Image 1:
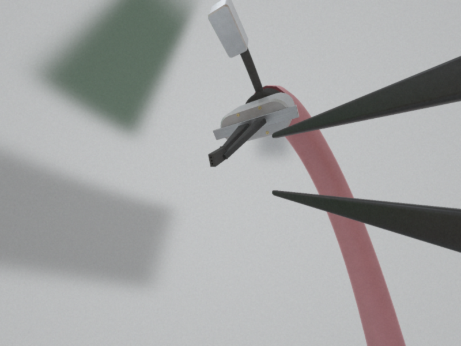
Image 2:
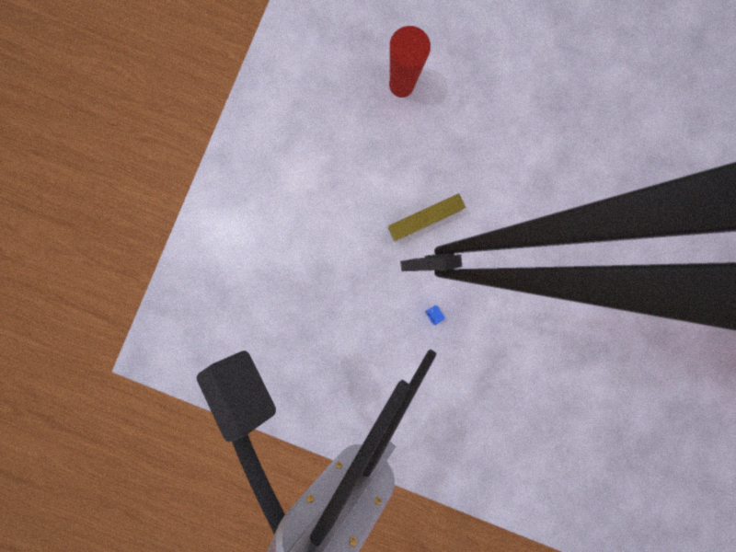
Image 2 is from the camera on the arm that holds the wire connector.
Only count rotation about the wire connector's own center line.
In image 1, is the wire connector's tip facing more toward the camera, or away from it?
Toward

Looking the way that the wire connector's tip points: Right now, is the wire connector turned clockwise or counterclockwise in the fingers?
Counterclockwise

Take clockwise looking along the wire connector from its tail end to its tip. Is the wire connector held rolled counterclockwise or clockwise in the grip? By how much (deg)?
Counterclockwise, 9.0 degrees
